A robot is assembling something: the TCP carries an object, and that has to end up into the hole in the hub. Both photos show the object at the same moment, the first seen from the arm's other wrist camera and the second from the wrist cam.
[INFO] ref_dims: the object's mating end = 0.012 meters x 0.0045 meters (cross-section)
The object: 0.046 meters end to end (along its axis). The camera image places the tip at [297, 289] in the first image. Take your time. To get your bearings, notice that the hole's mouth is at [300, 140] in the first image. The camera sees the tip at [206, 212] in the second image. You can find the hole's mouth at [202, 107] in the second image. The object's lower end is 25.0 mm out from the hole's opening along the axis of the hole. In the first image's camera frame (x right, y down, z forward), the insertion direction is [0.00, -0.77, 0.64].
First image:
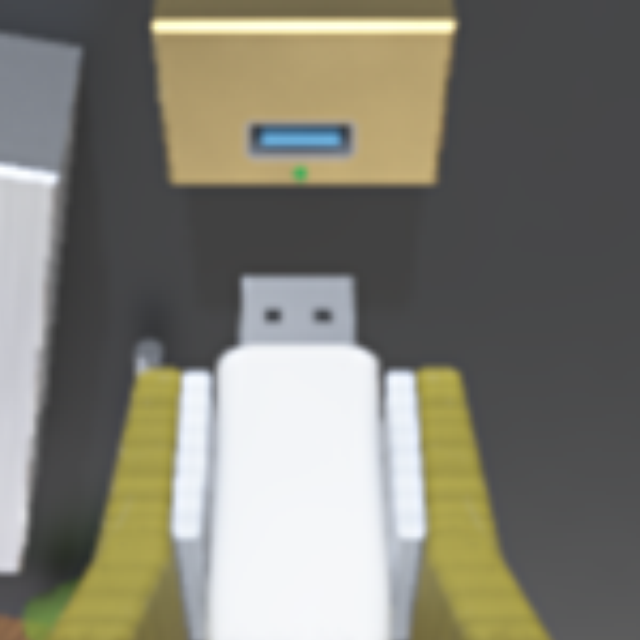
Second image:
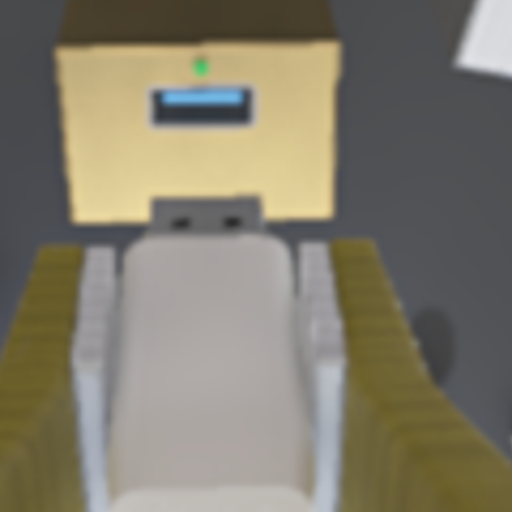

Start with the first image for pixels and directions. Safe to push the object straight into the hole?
Yes. It's lined up and straight, so guide it straight in.
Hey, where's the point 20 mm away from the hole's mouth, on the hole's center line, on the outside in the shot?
[300, 257]
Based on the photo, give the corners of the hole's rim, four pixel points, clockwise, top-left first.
[248, 124], [352, 123], [350, 155], [249, 156]
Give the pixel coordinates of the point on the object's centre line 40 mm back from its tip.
[299, 619]
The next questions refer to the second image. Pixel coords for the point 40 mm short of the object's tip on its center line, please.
[211, 474]
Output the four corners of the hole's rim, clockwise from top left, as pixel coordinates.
[150, 89], [253, 87], [253, 124], [151, 126]
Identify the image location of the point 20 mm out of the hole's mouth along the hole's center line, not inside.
[203, 188]
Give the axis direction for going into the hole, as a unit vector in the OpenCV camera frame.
[-0.01, -0.55, 0.83]
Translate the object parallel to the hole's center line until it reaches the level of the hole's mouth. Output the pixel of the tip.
[204, 107]
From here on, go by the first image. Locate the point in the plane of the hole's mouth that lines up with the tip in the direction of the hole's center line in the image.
[297, 139]
